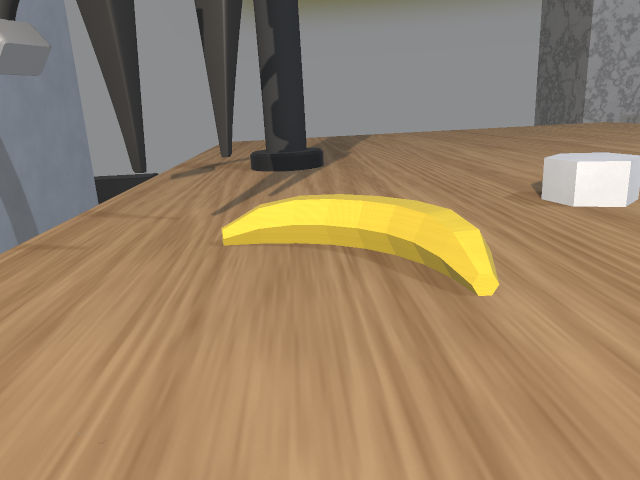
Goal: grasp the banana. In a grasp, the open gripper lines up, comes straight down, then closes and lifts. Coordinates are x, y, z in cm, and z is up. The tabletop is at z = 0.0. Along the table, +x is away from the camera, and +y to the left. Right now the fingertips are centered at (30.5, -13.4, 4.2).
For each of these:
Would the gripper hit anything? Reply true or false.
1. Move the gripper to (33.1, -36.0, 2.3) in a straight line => true
